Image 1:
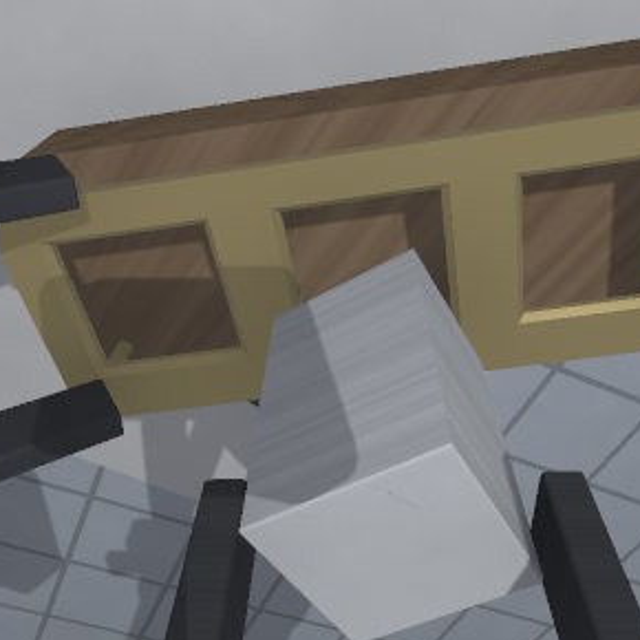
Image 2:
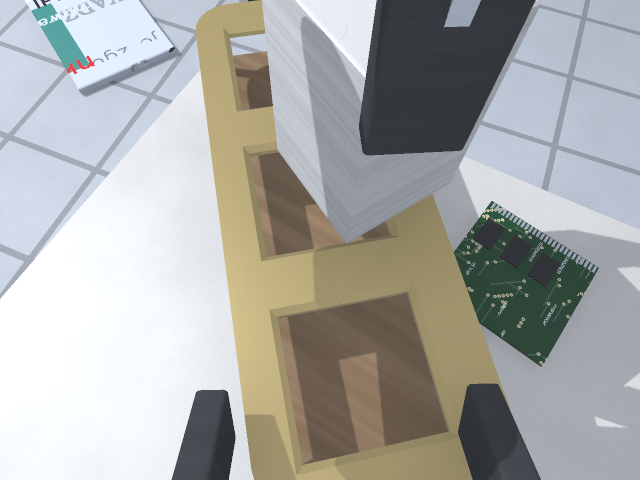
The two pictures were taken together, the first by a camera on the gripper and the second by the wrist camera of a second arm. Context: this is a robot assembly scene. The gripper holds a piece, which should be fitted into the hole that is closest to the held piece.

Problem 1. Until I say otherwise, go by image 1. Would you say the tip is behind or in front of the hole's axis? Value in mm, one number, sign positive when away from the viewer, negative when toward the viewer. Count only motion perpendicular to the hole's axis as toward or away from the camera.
+15.0
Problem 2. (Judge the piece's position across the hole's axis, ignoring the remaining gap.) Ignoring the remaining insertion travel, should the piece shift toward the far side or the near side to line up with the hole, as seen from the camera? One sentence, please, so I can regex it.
It should shift toward the near side.
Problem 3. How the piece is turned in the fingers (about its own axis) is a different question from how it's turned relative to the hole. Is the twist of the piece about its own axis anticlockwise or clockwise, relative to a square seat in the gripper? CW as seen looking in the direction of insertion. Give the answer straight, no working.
Anticlockwise
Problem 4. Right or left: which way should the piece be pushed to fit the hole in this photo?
It should be pushed to the left.
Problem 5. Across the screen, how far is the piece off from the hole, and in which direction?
1.1 mm to the right
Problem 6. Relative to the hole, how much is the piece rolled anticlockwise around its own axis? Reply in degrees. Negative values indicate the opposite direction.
+21
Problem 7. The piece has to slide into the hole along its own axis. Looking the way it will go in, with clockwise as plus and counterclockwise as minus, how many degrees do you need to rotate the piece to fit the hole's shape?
+21°
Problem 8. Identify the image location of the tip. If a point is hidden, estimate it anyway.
(380, 338)
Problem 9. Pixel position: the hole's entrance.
(371, 273)
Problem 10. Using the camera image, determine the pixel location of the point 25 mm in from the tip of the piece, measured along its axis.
(385, 402)
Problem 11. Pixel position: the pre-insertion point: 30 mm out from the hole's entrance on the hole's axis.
(375, 340)
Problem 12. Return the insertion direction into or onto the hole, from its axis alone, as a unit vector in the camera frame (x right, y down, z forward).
[-0.01, -0.51, 0.86]
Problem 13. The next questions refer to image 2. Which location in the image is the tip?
(362, 167)
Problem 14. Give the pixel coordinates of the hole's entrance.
(317, 189)
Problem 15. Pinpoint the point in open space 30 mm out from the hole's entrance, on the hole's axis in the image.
(318, 133)
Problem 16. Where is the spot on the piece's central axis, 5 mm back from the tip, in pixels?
(364, 158)
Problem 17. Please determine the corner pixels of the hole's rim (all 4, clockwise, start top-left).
(248, 150), (361, 132), (391, 232), (266, 254)
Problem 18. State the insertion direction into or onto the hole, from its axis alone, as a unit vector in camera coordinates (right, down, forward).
[-0.02, 0.43, 0.90]
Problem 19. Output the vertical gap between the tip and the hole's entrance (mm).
9.0
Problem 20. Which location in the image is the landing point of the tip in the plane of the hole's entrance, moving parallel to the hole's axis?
(360, 182)
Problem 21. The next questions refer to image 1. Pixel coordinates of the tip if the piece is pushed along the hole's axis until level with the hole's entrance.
(378, 319)
